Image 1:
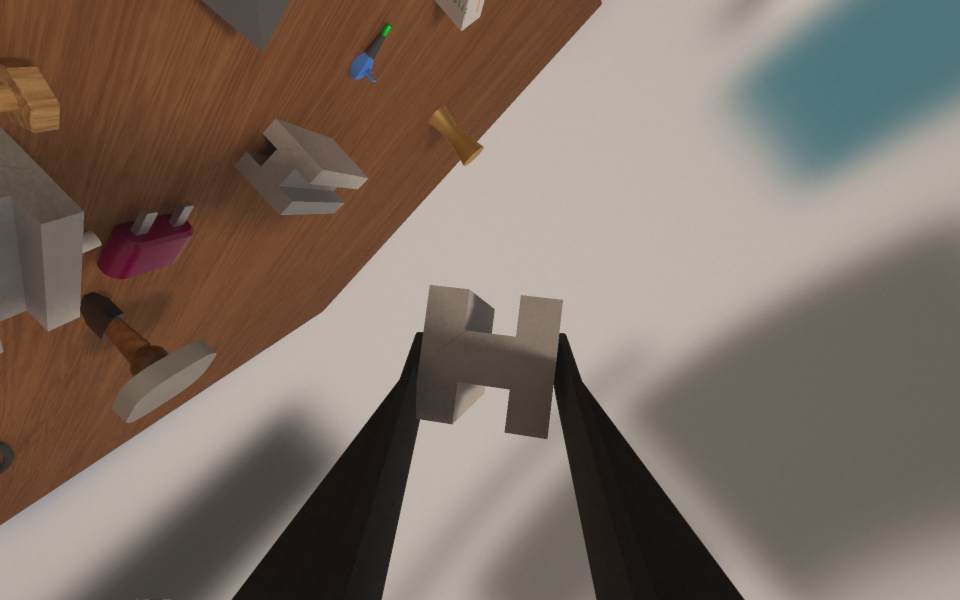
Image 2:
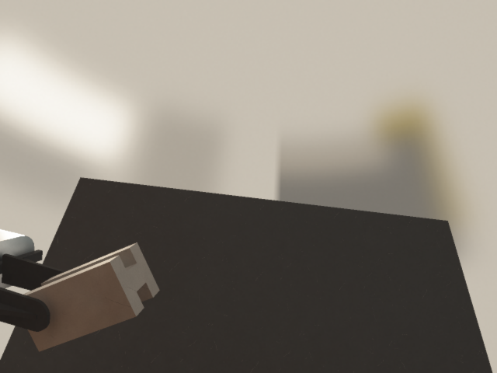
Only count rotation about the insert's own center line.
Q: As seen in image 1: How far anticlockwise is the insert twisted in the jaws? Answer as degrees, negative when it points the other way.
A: -7
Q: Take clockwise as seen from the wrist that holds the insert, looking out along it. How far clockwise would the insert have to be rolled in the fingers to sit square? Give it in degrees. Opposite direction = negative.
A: -7
